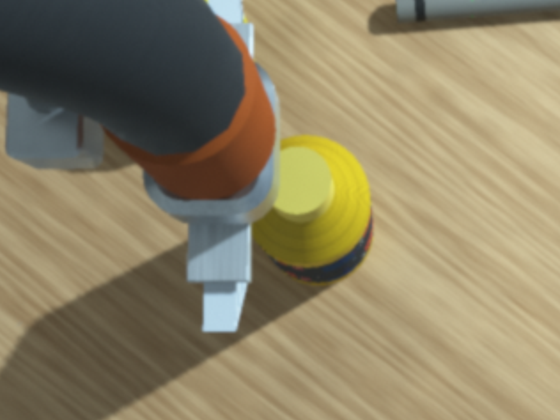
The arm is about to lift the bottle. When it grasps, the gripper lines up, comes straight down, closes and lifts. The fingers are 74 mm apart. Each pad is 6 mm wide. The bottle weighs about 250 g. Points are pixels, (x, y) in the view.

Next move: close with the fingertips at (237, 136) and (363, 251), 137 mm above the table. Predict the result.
It's held firmly, and lifts cleanly.
